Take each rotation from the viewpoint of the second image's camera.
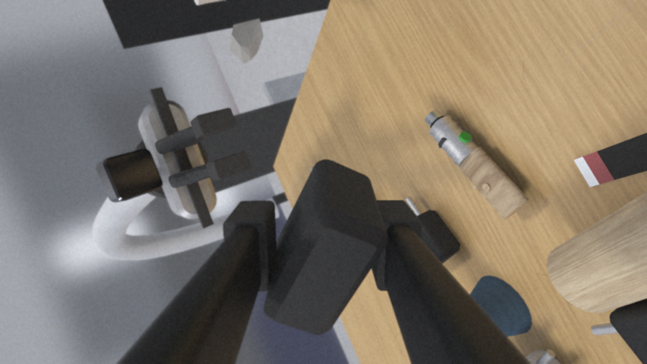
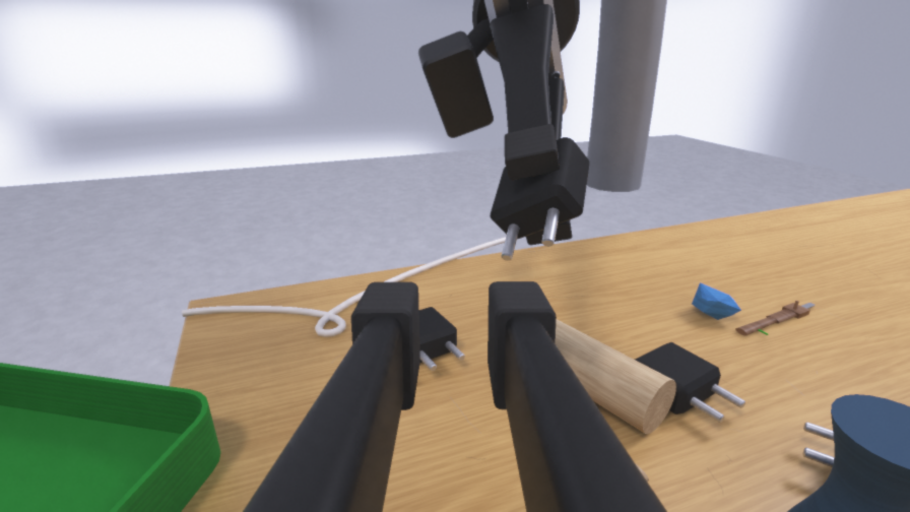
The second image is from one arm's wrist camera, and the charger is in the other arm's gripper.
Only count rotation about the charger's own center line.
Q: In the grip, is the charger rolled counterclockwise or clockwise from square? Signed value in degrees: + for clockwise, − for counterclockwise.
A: -25
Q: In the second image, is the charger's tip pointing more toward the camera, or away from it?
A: Toward
